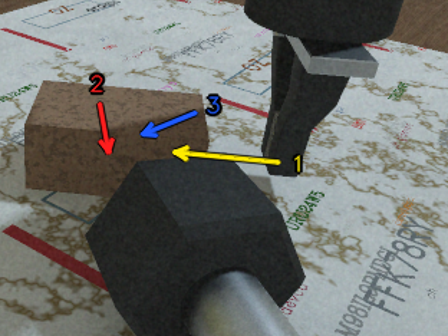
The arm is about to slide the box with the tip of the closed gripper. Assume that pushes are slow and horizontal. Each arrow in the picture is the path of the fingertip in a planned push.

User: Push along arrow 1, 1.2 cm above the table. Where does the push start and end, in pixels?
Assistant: From (278, 162) to (175, 152)

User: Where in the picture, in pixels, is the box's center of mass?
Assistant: (116, 139)

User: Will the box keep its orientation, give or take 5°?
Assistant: Yes.
